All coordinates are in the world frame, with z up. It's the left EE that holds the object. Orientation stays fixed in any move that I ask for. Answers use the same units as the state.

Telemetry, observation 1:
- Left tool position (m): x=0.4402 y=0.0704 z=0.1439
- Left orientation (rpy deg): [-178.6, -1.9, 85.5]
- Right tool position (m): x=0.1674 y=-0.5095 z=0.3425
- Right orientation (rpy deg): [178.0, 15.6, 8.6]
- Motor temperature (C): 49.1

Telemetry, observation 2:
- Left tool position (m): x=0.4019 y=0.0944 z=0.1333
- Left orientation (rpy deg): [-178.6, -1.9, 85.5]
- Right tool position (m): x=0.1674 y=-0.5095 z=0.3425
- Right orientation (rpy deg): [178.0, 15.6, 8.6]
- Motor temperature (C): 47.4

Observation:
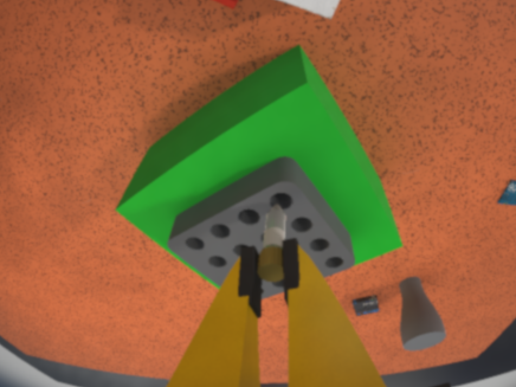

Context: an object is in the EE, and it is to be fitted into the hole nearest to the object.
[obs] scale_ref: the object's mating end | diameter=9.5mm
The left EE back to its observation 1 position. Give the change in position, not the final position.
x=0.0383 y=-0.0240 z=0.0106
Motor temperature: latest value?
47.4 C
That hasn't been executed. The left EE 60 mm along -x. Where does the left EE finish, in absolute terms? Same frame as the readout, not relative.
x=0.3419 y=0.0944 z=0.1333
